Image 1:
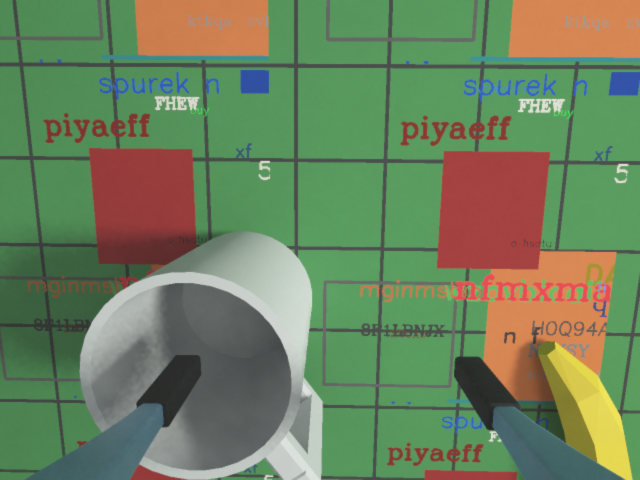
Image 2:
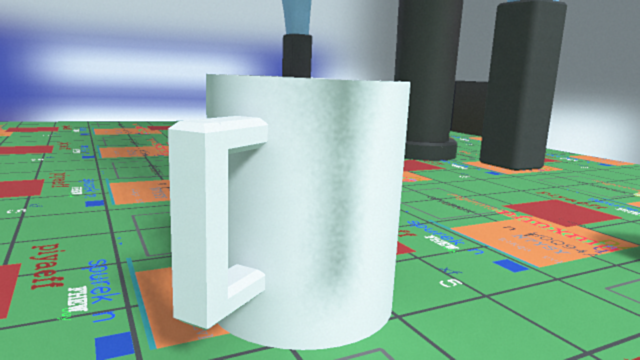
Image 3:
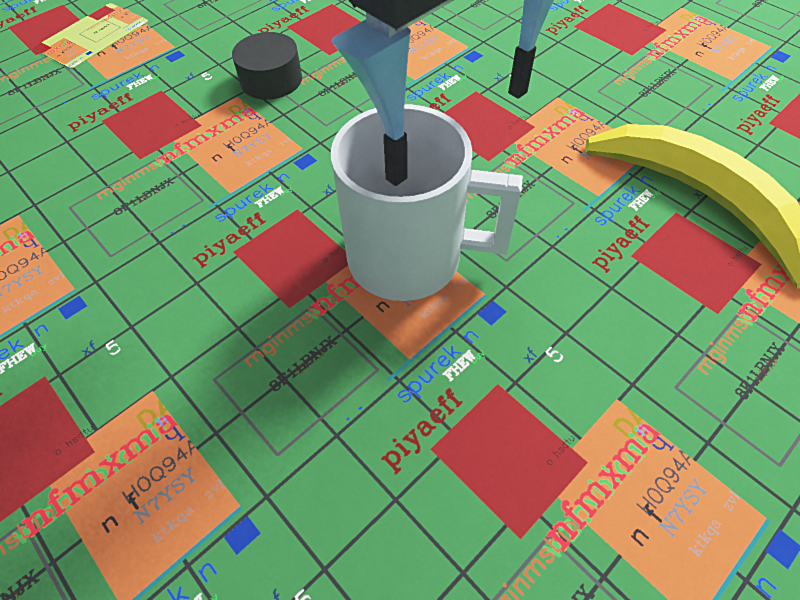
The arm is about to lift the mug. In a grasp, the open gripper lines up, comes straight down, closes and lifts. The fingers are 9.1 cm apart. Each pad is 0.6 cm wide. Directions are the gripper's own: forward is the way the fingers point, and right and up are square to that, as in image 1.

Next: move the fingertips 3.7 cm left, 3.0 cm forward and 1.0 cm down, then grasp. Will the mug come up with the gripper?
Yes

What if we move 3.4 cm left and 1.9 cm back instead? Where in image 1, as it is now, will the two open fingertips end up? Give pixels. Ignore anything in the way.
(76, 393) and (364, 395)

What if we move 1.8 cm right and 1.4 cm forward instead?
(256, 349) and (487, 350)
